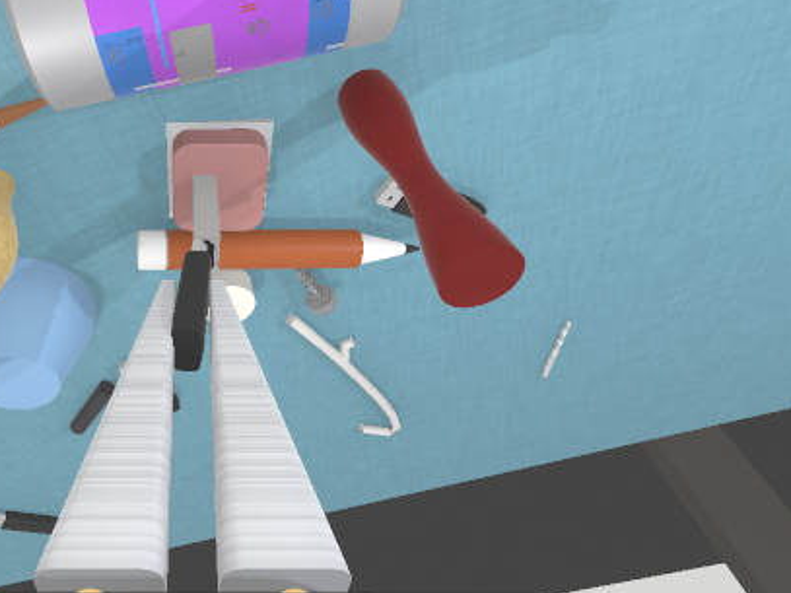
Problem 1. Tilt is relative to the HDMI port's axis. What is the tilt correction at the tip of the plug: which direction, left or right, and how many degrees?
Left, 5°
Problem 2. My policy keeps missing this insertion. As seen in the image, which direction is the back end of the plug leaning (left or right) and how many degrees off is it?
Left, 5 degrees
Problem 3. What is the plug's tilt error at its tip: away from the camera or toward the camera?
The tip is off by 10° away from the camera.
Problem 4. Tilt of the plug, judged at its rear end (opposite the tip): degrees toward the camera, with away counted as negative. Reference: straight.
10°
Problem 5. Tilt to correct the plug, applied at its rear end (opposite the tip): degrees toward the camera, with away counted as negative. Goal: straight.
-10°
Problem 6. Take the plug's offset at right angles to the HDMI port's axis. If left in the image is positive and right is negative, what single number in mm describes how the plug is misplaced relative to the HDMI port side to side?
+2.3 mm
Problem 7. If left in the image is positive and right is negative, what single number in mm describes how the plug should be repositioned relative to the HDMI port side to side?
-2.3 mm
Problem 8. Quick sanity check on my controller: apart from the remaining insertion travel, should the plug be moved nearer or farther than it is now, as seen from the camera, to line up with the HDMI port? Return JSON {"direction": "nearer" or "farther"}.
{"direction": "farther"}
